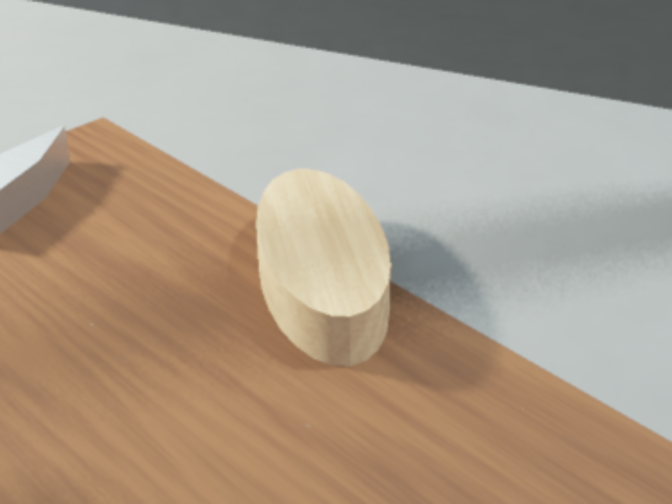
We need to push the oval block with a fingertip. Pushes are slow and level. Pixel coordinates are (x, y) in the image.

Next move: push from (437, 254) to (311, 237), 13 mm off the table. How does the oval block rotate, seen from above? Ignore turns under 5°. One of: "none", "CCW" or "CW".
CCW
